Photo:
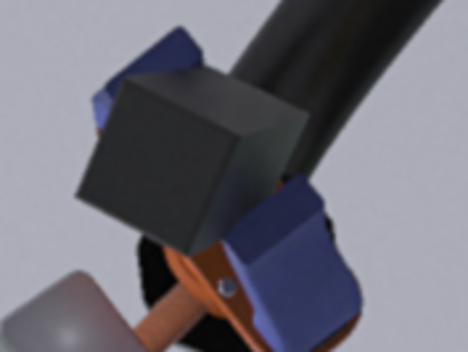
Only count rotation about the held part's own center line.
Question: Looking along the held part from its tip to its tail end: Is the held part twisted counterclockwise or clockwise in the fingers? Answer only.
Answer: counterclockwise
